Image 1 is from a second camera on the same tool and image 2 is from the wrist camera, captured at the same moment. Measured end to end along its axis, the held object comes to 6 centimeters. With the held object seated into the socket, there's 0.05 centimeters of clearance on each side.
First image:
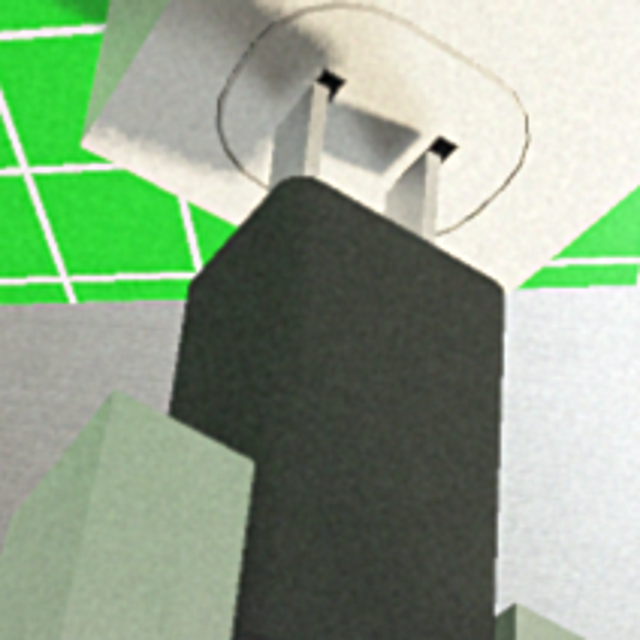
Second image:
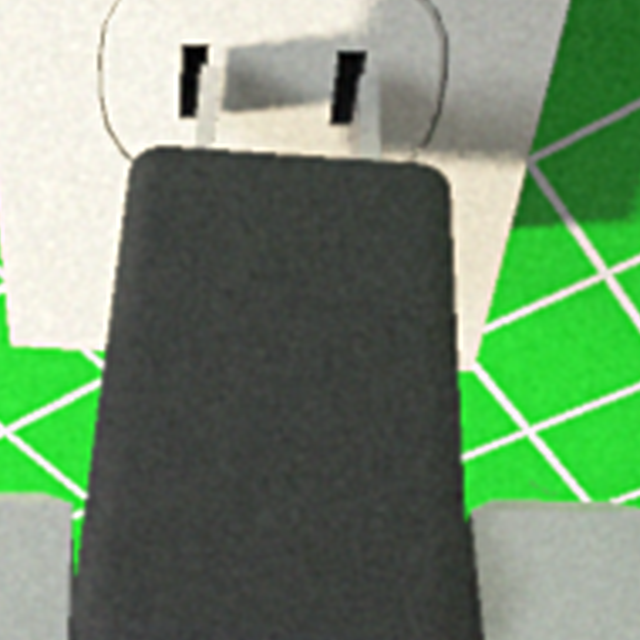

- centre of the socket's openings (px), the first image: [371, 134]
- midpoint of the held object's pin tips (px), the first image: [358, 140]
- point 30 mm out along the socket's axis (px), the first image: [347, 396]
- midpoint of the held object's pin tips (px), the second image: [286, 102]
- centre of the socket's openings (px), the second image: [270, 85]
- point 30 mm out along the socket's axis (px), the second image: [255, 349]
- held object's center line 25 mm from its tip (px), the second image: [276, 320]
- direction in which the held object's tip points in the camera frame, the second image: [0.09, -0.84, 0.54]
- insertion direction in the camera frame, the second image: [0.09, -0.84, 0.54]
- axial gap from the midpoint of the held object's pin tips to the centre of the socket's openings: 1.8 mm
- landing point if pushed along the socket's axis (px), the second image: [287, 88]
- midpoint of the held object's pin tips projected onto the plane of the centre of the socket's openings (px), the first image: [359, 126]
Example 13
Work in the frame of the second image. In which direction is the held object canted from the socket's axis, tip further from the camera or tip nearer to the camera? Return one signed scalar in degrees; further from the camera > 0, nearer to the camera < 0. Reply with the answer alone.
0
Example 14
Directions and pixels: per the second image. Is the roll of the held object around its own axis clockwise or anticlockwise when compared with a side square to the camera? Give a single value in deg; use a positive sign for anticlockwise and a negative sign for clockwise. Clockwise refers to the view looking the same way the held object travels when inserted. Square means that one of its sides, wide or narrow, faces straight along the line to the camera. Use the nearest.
-4
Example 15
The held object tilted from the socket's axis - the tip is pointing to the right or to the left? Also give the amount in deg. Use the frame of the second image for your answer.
0°
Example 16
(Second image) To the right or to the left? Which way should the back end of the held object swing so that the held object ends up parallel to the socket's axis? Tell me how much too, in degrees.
0°
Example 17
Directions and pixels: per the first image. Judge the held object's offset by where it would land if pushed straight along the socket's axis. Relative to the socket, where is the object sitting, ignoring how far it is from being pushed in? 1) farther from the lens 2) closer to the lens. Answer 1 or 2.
2
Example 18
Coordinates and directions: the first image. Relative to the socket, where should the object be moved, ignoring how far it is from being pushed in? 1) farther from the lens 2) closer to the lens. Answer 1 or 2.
1
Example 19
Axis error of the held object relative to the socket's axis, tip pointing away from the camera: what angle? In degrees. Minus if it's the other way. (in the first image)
0
